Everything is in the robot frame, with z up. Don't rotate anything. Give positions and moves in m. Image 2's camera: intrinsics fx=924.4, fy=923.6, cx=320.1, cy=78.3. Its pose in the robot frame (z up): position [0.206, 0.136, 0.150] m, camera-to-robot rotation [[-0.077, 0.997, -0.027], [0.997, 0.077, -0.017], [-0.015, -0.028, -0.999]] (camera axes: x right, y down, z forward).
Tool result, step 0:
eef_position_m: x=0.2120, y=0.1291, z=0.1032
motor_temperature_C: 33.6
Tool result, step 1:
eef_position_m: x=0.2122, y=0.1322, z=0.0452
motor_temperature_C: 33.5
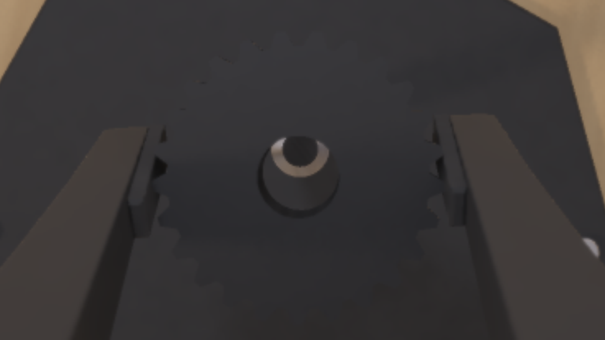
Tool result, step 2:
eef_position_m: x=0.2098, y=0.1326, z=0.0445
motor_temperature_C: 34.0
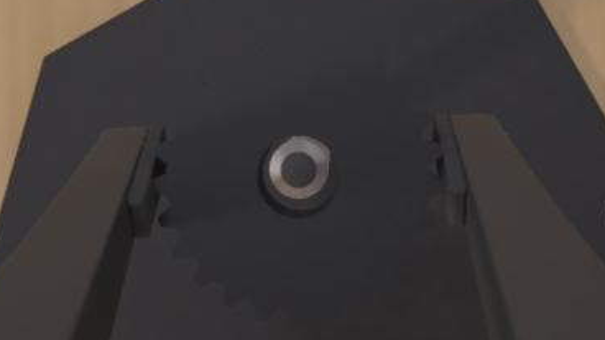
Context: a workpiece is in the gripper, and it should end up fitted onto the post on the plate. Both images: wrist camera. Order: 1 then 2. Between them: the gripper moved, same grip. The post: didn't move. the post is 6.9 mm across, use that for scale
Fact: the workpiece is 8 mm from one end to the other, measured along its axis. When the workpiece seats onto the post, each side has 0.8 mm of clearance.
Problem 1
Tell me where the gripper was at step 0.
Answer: x=0.2120, y=0.1291, z=0.1032
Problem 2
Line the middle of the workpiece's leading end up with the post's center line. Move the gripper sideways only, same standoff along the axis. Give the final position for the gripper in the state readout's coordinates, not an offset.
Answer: x=0.2099, y=0.1322, z=0.0445
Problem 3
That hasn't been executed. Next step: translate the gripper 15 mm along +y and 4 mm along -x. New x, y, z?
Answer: x=0.2058, y=0.1476, z=0.0445
